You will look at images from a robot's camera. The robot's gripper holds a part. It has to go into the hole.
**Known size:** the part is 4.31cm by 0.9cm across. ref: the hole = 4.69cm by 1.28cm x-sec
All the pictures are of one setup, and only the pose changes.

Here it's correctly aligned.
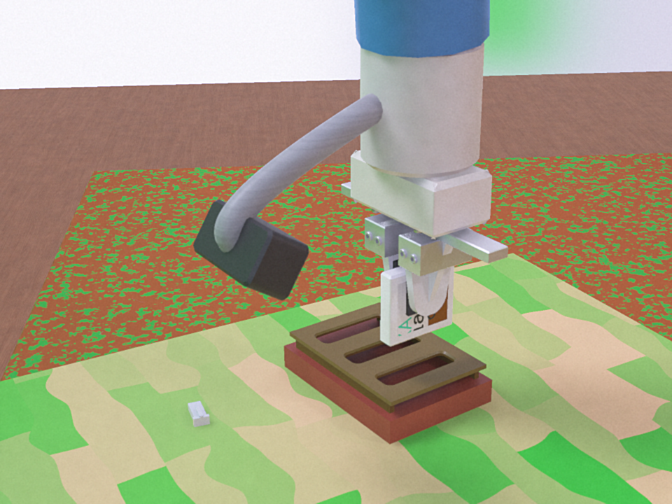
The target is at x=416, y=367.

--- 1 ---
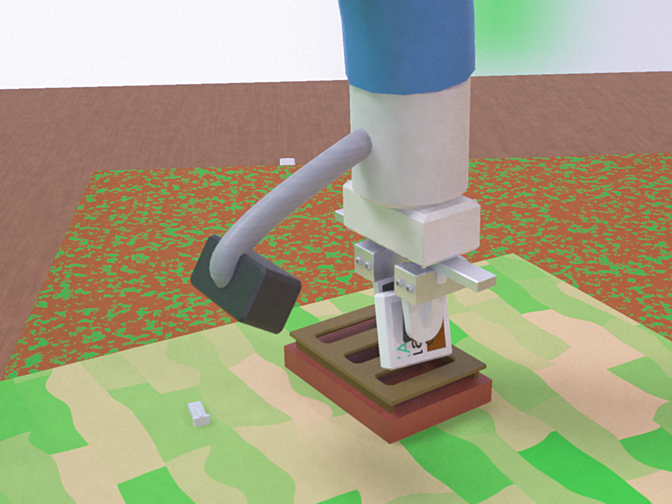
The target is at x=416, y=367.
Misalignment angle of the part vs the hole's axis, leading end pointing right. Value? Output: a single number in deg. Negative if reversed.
6.6
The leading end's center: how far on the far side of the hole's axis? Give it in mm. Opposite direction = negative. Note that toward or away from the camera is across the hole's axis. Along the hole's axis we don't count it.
0.0
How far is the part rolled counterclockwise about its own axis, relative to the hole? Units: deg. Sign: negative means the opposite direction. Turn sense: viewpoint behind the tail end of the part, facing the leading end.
0.0
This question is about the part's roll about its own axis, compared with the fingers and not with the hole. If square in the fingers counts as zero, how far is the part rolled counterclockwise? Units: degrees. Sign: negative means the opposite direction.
-0.9
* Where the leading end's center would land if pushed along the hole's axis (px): x=417, y=367

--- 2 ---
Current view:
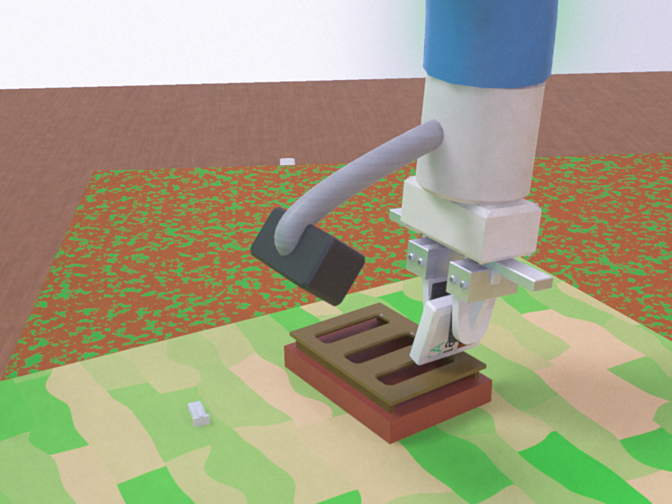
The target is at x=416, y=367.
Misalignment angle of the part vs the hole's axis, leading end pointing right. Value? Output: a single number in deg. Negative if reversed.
-12.4
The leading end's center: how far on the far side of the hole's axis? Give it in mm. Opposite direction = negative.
15.3
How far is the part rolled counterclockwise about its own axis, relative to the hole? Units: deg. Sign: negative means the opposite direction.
-1.9
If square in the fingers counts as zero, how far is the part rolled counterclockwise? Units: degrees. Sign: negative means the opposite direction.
0.3
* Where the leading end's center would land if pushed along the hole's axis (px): x=443, y=354

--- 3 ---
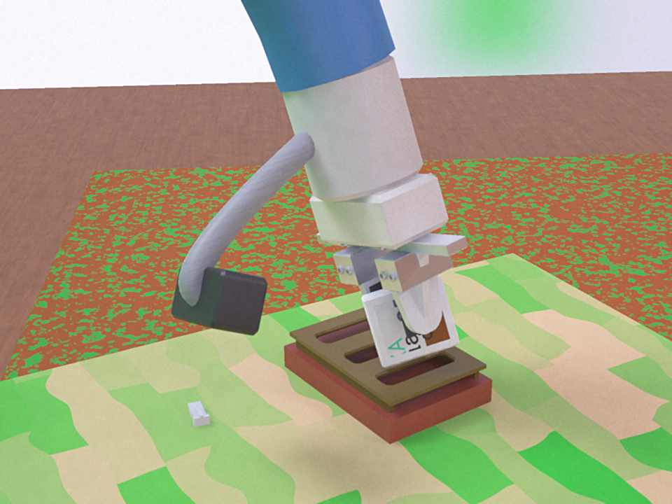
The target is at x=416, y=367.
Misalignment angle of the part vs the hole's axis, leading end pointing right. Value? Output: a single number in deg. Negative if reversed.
16.5
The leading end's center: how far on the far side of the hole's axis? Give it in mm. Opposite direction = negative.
-1.3
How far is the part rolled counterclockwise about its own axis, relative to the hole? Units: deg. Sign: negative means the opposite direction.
-27.6
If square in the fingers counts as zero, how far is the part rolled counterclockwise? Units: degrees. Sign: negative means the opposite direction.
-27.6
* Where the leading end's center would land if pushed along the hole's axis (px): x=420, y=368

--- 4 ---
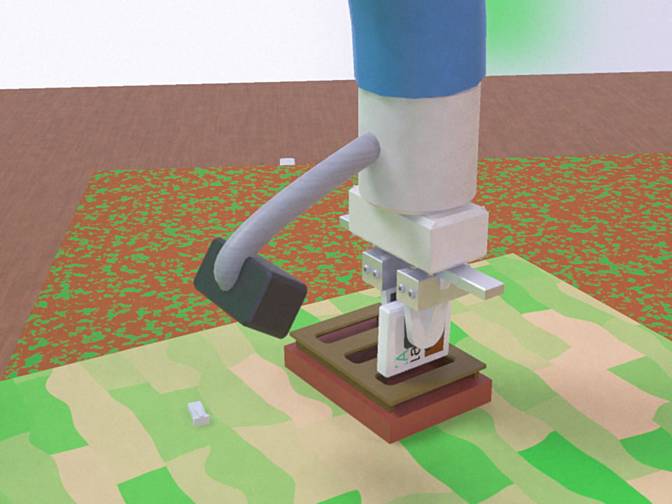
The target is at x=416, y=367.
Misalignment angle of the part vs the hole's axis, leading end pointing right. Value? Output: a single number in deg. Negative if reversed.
-1.6
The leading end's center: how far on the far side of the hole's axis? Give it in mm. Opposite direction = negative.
-0.5
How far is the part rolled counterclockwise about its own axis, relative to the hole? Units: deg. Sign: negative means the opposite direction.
0.0
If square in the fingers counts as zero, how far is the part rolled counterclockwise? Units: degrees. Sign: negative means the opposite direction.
0.0
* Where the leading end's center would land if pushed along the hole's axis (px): x=412, y=367

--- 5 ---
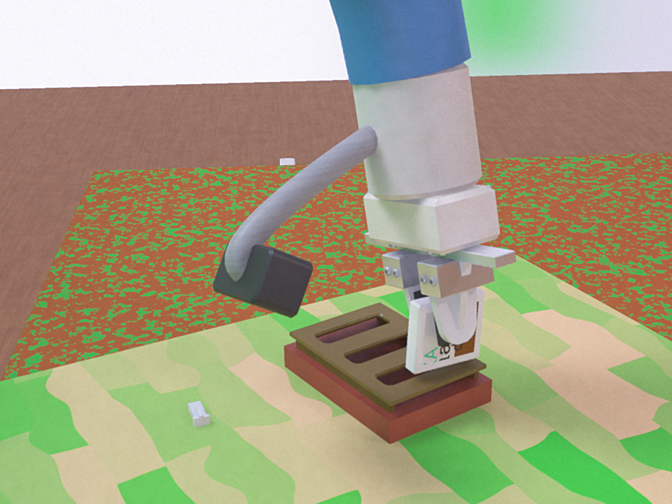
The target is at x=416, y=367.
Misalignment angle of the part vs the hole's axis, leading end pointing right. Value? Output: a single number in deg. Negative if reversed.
-2.7
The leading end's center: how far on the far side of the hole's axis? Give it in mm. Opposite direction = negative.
-0.1
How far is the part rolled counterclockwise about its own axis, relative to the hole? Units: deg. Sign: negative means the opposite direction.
-5.0
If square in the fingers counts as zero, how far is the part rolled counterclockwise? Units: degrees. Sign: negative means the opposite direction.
0.0
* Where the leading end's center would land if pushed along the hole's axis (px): x=442, y=368

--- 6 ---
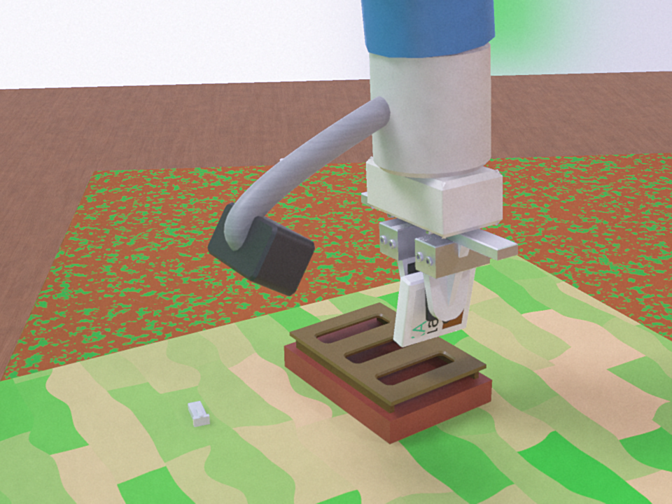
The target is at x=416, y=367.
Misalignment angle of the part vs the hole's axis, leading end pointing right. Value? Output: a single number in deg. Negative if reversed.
-5.3
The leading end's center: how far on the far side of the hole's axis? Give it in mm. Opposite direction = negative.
5.4
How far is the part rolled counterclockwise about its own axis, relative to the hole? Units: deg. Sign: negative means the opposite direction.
-3.8
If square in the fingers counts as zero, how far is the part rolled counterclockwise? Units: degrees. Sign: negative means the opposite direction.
0.1
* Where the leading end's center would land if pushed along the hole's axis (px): x=429, y=363

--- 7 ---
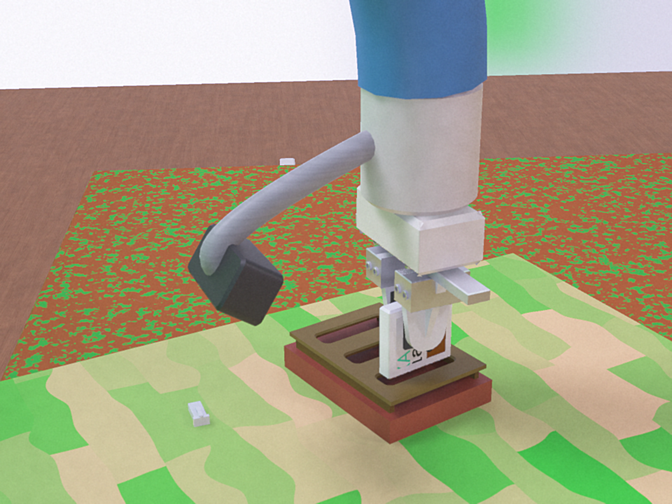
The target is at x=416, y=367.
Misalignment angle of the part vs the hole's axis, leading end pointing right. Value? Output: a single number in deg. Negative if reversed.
0.1
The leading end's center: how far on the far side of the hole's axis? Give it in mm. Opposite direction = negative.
-0.3
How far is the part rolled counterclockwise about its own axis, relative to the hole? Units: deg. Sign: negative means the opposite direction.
0.0
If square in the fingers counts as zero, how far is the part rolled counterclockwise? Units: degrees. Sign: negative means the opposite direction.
9.8
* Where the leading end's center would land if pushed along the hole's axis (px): x=415, y=367
